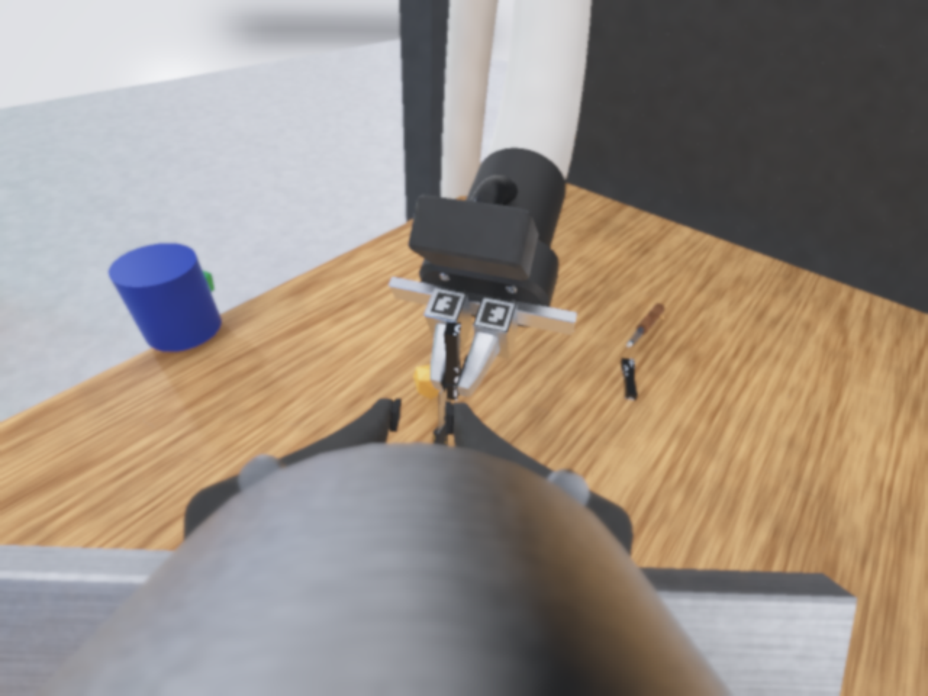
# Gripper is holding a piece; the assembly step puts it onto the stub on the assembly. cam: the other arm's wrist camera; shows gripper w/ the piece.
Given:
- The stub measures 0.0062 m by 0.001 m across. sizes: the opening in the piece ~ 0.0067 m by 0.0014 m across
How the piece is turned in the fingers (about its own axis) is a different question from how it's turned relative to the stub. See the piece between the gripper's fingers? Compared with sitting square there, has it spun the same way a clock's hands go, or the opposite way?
It has spun the opposite way to a clock's hands, by 9°.

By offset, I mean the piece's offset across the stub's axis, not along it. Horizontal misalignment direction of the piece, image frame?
right

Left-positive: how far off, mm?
-6 mm

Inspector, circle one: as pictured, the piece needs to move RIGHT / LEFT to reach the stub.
Left

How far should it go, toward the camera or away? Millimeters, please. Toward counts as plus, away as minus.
-3 mm

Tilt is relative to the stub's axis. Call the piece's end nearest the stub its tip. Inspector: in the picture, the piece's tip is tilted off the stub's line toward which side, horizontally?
Right

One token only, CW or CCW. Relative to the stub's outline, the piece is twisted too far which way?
CCW
